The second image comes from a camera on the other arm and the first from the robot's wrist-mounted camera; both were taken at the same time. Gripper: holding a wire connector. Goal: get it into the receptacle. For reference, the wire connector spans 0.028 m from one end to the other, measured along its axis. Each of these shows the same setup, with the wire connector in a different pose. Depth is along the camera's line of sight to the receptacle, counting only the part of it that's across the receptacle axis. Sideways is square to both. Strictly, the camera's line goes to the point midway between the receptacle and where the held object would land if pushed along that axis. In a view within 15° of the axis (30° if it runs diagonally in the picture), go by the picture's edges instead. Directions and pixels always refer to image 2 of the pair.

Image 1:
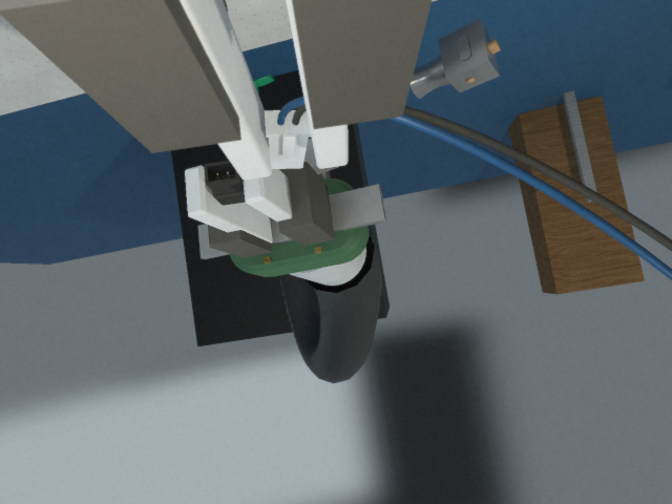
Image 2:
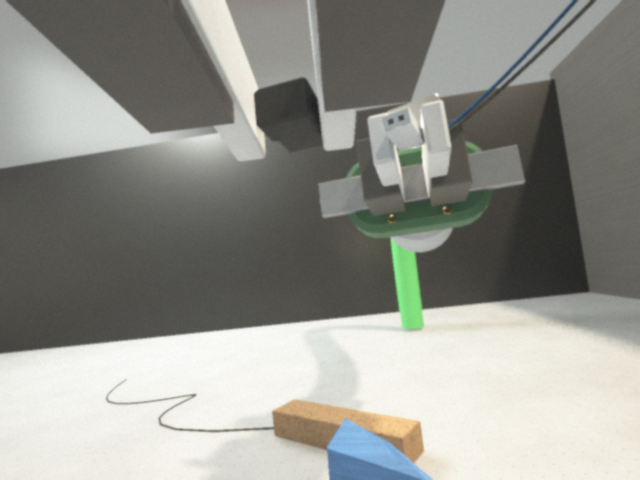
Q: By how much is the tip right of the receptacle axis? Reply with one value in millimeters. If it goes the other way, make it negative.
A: +32.1
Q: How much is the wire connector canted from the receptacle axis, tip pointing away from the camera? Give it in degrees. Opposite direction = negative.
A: -1
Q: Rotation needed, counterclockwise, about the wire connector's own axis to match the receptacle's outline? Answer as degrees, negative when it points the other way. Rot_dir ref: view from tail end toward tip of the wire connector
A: +3

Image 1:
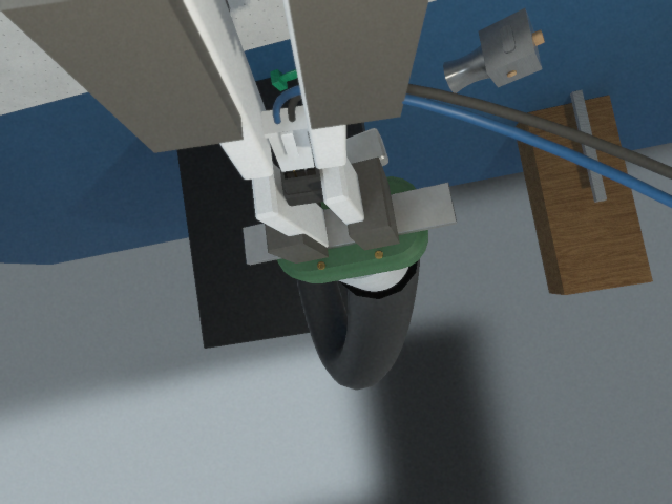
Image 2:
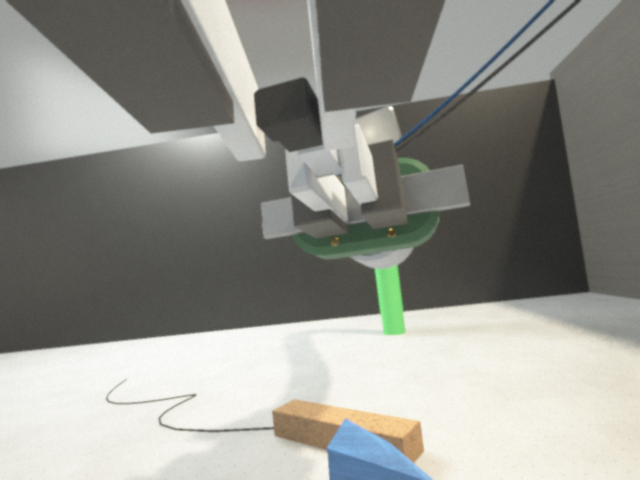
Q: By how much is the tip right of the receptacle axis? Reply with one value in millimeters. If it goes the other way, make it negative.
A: 0.0
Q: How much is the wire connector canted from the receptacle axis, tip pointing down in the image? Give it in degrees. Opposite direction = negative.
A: 0
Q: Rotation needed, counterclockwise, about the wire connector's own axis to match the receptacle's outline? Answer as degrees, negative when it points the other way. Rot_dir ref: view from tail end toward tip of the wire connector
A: 0

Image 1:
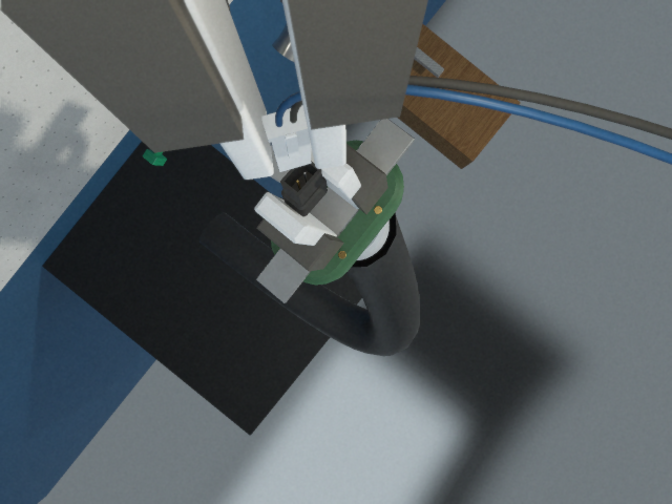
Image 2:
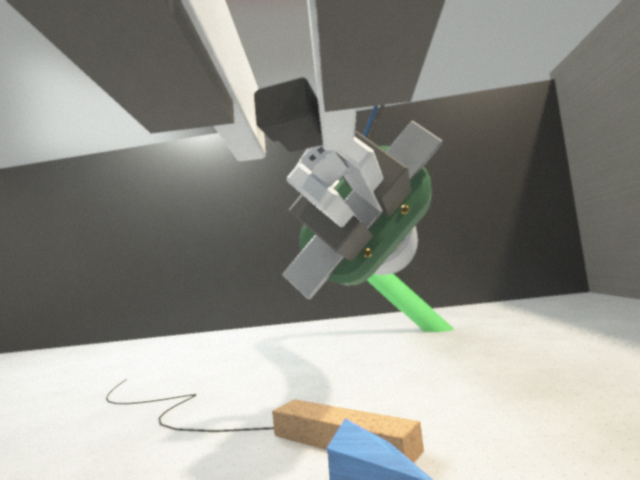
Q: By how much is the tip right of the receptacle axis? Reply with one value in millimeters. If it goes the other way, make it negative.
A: +0.2
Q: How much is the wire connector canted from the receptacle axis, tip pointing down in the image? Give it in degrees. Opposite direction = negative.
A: +3
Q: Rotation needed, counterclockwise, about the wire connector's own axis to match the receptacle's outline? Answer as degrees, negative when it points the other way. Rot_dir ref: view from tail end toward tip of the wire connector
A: +32

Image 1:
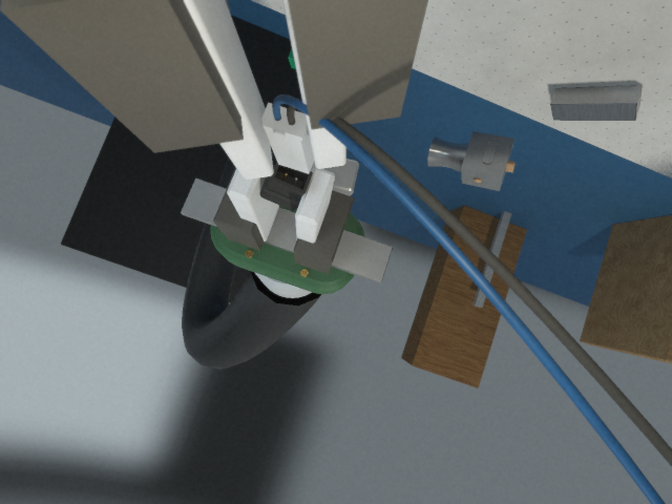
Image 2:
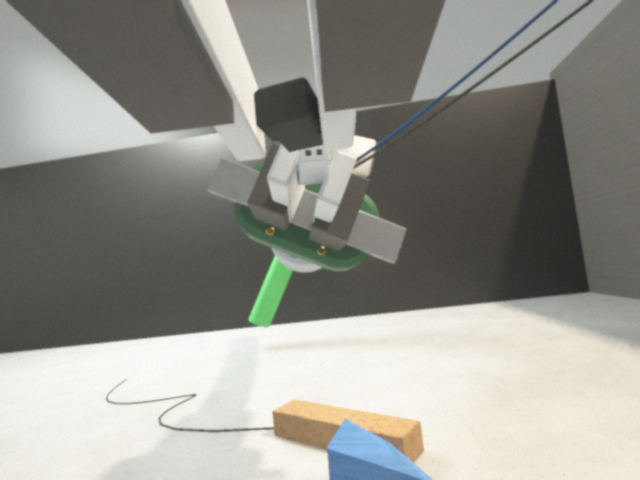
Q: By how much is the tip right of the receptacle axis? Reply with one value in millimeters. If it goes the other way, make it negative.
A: -0.8
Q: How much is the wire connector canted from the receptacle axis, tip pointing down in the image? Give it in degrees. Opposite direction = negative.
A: 0
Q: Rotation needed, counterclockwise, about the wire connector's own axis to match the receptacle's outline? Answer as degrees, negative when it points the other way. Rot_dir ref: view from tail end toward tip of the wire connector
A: 0
